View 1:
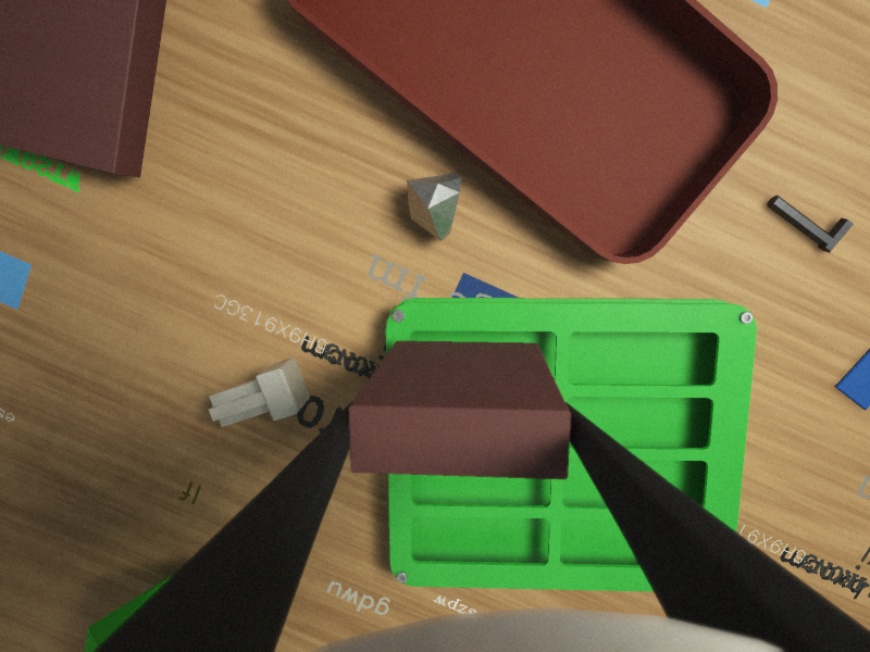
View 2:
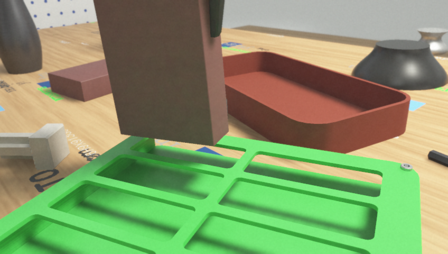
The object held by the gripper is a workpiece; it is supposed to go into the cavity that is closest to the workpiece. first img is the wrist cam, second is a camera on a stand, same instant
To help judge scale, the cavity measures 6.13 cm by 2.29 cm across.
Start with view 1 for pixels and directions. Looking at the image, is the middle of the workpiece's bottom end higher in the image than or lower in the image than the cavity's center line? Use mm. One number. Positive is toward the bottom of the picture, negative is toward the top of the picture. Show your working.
Leading end at (465,364), cavity at (482,357)
Gap along the axis ≈ 8.8 mm
Pushed straight in, it lands at (465,359)
Its miss has a component of 1.3 px toward the bottom of the picture
Scale that way ≈ 2.32 px/mm
Offset = 1.3 / 2.32 = 0.6 mm
=> 0.6

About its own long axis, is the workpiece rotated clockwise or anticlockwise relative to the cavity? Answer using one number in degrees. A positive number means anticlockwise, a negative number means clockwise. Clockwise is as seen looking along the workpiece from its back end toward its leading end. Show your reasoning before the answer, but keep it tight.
Across its leading end, its midline runs from (395,363) to (537,365)
Matched to the cavity, that would run from (395,363) to (537,365)
So it's rolled about 0°
=> 0

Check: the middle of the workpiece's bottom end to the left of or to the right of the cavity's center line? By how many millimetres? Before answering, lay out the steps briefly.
Leading end at (465,364), cavity at (482,357)
Gap along the axis ≈ 8.8 mm
Pushed straight in, it lands at (465,359)
Its miss has a component of 17.0 px to the left
Scale that way ≈ 2.39 px/mm
Offset = 17.0 / 2.39 = 7.1 mm
=> 7.1 mm left

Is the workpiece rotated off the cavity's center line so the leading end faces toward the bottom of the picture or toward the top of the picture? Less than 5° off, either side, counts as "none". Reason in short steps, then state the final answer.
Leading end at (465,364)
50 mm back along its center line: (461,405)
If it were straight, that would be at (468,404)
The difference has a component of 1.7 px toward the bottom of the picture
At about 3.07 px/mm, that's 1.7 / 3.07 = 0.6 mm
Its back end leans asin(0.6 / 50) = 1° that way, so its leading end points toward the top of the picture
=> none

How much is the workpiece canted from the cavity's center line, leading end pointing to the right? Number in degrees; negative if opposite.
2

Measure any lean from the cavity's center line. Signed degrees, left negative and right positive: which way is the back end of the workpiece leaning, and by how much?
-2°
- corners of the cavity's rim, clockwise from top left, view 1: (409,330), (557,331), (555,384), (409,383)
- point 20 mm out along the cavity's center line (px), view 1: (484,370)
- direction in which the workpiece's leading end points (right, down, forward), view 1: [0.07, -0.18, 0.98]
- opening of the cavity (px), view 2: (186,149)
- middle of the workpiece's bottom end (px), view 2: (173,132)
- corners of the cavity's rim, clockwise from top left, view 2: (127,149), (151,132), (247,148), (230,169)
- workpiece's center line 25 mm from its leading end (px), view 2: (166,87)
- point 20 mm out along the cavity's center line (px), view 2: (183,114)
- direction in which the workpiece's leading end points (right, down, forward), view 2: [0.08, 0.92, 0.38]
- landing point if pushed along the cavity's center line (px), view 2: (175,147)

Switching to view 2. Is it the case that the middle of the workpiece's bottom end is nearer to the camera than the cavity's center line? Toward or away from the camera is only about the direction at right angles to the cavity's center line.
no

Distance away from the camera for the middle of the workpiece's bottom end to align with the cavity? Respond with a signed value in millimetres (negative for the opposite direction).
-3.4

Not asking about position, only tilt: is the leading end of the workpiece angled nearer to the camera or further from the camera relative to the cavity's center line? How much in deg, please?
1° nearer
